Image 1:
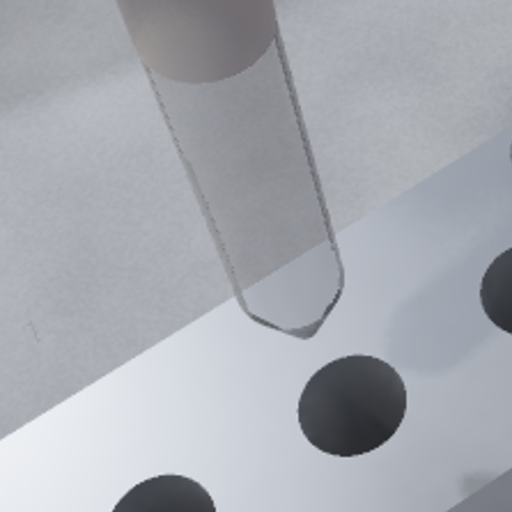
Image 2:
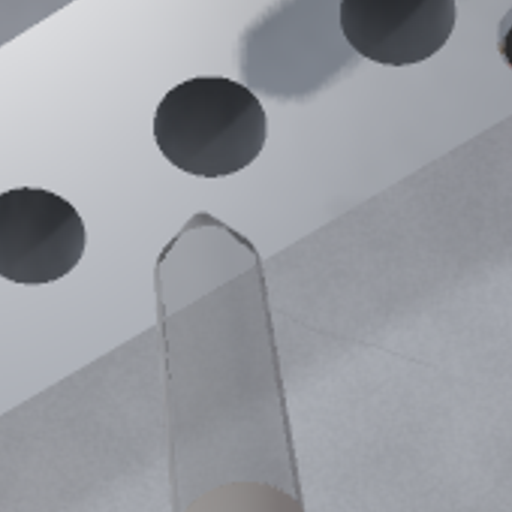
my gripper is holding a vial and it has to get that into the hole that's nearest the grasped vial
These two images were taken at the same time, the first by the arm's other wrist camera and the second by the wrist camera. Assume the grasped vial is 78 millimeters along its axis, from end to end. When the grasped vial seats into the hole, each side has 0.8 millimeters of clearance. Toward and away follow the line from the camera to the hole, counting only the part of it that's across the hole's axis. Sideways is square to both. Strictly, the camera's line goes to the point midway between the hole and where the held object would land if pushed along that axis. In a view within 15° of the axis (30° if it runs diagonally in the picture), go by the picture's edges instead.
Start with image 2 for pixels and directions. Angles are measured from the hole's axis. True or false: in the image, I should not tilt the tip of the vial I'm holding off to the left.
True
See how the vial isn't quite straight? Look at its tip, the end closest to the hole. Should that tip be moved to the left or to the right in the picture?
Right
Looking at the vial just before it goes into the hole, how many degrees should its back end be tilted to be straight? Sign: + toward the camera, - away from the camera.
-2°
